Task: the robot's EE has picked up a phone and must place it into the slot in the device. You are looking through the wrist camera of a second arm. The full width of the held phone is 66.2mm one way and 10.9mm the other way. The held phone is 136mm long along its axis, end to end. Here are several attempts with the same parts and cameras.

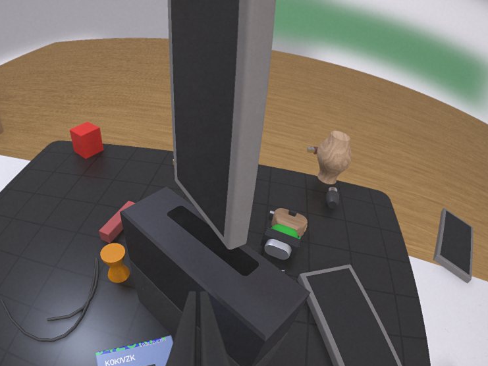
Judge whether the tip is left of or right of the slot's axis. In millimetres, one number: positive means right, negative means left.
-3.0
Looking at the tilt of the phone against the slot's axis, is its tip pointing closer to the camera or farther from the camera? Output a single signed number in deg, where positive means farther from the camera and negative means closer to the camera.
-1
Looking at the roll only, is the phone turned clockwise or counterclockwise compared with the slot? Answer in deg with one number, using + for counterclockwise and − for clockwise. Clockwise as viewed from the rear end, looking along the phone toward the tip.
-17
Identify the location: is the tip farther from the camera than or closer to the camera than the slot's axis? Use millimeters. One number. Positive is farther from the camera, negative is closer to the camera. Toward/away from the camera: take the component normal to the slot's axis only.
1.0

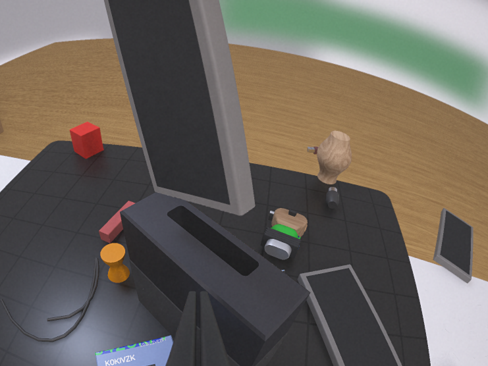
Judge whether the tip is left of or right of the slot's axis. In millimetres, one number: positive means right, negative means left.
-7.4
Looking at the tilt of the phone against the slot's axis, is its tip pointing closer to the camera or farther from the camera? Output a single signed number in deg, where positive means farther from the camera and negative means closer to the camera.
-15
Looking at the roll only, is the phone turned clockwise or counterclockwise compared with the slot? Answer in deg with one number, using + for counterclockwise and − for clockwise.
1
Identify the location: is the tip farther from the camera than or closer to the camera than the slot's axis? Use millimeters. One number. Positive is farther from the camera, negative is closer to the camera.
-6.6

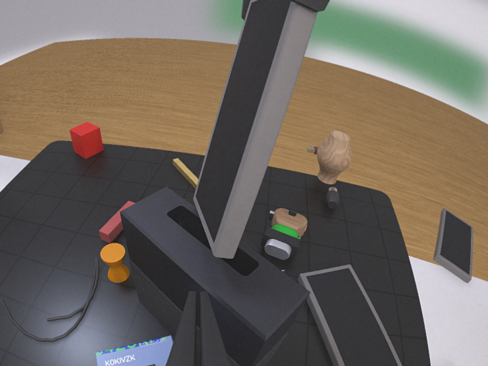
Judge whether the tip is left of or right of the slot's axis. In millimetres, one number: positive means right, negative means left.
-0.5
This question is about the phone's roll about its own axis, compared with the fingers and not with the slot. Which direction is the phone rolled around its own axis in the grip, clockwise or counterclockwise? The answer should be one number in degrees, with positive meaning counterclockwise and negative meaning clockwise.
3
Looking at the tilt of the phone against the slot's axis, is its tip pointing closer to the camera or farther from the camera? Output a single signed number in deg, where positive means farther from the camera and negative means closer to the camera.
-17
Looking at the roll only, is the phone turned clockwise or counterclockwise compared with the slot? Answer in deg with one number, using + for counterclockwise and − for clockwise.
-35
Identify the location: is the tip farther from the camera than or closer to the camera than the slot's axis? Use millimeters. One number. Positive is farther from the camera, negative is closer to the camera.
0.2

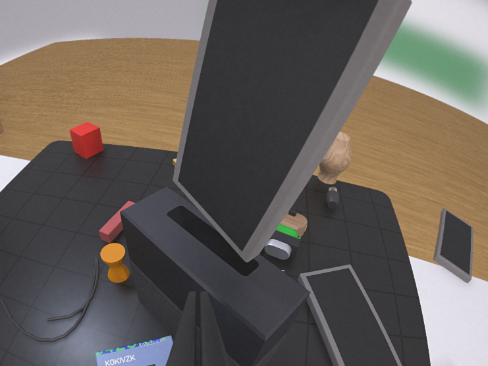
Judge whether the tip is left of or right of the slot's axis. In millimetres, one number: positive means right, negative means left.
1.1
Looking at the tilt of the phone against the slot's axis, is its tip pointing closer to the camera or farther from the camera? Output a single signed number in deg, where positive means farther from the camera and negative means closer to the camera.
10
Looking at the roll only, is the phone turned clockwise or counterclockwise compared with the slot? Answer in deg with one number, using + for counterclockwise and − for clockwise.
-4
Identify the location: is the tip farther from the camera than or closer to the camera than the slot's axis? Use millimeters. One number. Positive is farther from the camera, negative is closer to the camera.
-1.1

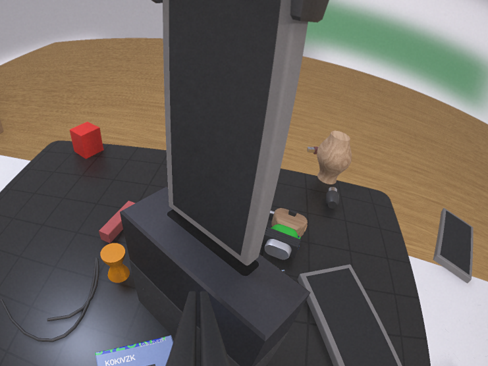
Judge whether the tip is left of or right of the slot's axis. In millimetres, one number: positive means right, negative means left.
0.0
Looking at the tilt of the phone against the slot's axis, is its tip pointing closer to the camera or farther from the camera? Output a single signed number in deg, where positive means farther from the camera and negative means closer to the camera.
0
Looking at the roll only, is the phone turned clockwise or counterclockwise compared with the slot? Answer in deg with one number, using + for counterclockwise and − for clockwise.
0
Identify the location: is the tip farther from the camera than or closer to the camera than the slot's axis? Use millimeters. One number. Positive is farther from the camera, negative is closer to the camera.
0.0

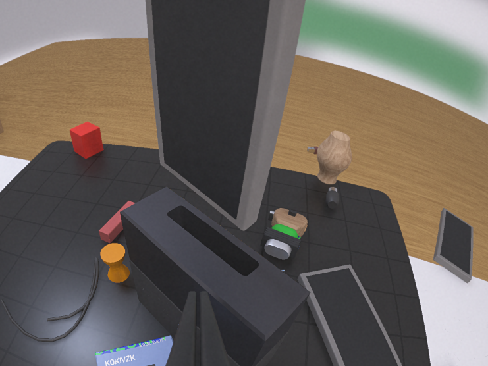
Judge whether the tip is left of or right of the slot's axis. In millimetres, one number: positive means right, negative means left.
-4.7
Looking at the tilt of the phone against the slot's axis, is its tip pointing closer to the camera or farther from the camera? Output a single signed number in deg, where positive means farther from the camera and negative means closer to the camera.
9
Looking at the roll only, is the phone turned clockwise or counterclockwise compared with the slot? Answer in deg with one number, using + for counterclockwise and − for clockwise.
0
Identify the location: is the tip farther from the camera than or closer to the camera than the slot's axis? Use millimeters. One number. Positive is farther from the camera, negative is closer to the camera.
3.8

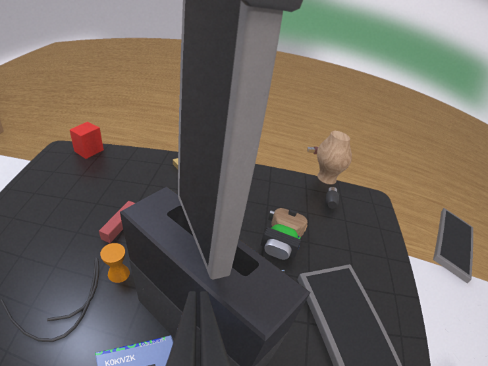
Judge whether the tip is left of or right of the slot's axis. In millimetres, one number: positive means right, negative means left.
-5.5
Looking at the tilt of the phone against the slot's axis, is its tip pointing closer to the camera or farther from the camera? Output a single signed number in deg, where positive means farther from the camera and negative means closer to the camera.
2
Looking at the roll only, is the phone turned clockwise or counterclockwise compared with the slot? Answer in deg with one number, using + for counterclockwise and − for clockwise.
-26
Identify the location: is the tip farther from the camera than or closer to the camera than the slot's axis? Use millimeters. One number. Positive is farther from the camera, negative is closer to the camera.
-6.4

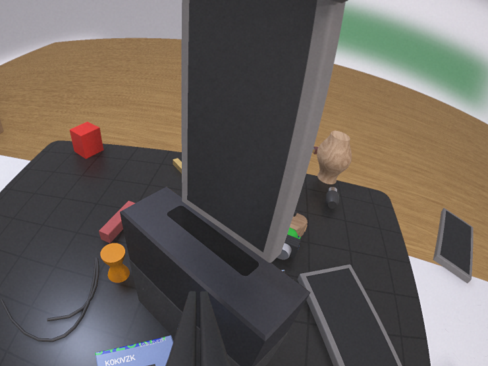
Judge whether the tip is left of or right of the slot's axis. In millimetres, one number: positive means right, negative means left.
9.9
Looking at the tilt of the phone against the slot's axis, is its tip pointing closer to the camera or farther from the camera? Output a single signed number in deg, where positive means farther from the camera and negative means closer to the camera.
0
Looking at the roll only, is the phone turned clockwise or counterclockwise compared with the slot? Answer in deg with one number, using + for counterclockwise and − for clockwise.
1
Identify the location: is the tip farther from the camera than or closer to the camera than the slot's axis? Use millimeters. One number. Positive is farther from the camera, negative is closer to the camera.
-4.9
